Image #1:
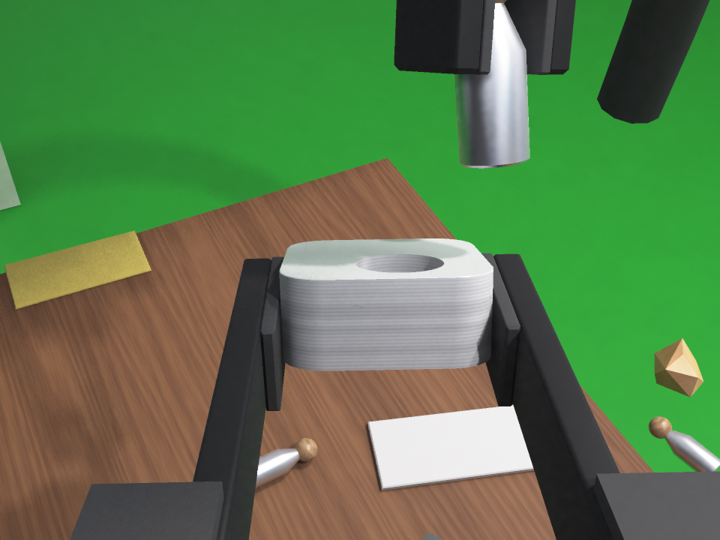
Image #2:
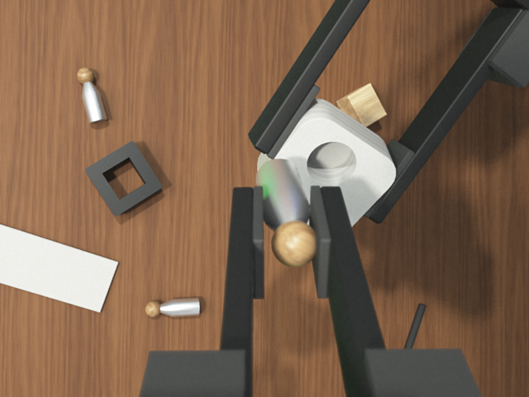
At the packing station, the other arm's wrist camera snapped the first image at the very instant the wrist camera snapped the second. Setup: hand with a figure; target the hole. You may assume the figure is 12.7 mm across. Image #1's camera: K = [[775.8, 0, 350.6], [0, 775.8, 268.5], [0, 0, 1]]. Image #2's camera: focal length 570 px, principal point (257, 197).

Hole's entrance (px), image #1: (399, 262)
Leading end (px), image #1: (494, 162)
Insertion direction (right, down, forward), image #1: [0.02, 0.98, 0.22]
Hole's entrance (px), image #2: (331, 163)
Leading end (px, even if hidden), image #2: (277, 176)
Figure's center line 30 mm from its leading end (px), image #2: (293, 237)
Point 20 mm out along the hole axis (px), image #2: (339, 197)
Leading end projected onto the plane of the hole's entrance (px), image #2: (275, 149)
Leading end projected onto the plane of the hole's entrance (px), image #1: (492, 254)
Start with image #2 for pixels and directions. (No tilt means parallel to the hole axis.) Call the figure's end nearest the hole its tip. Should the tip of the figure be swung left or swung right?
It should be swung right.
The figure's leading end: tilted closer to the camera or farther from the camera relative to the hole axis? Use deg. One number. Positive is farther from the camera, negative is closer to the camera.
-1
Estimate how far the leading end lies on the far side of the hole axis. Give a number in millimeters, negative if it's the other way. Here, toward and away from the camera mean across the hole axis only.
-8.3
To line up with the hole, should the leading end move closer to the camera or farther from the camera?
Farther
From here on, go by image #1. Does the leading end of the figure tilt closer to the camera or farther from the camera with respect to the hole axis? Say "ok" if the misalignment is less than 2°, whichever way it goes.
Farther
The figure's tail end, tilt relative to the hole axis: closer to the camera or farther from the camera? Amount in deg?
Closer, 4°
